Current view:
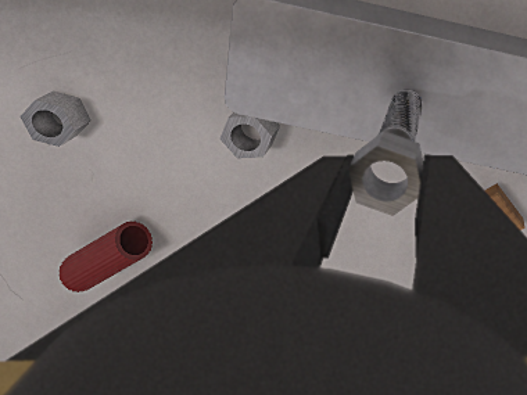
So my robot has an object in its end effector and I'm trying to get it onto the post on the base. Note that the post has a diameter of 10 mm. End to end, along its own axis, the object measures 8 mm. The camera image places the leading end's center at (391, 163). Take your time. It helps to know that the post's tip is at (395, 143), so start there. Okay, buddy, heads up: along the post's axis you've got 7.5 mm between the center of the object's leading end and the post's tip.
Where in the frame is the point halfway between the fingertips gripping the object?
(389, 169)

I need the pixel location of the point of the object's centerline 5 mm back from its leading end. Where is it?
(388, 174)

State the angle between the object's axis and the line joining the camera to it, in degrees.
30°

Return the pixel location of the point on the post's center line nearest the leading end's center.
(390, 158)

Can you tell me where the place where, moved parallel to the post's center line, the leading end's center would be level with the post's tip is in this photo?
(396, 148)

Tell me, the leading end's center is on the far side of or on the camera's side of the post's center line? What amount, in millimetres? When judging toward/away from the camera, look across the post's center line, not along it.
Far side, 1.4 mm

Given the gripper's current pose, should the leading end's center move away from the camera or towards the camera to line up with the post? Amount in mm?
Towards, 1.4 mm

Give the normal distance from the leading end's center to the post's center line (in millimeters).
1.5 mm
